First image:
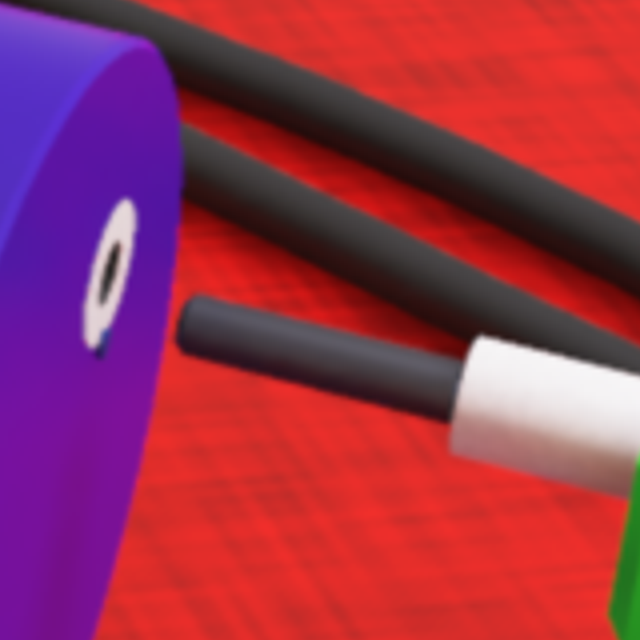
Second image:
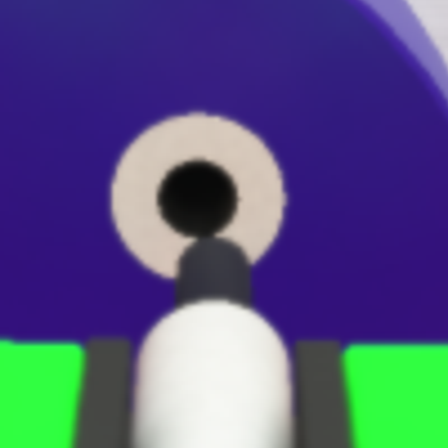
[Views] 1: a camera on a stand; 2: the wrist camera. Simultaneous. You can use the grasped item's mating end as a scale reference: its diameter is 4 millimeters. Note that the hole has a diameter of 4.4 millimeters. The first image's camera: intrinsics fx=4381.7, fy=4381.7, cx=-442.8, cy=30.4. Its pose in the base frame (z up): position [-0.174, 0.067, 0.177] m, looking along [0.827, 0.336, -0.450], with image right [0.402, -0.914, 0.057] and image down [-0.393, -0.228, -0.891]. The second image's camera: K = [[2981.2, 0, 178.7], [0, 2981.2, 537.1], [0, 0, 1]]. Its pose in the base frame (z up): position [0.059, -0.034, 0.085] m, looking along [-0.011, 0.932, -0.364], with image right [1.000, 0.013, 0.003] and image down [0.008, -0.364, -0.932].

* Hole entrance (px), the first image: (109, 273)
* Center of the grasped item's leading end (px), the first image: (180, 321)
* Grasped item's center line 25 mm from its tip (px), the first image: (580, 425)
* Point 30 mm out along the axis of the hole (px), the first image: (589, 397)
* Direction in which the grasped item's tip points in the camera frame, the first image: [-0.91, -0.23, 0.34]
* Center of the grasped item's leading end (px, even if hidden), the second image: (213, 269)
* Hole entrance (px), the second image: (197, 199)
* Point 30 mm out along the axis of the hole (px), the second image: (193, 371)
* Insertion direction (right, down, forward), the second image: [0.01, -0.36, 0.93]
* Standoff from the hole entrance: 5 mm
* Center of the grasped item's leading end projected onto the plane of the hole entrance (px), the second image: (213, 245)
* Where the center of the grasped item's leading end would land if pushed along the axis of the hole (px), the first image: (108, 303)

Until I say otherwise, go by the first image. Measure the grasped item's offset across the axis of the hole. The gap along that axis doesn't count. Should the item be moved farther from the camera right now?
No

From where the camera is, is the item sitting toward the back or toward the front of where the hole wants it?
back
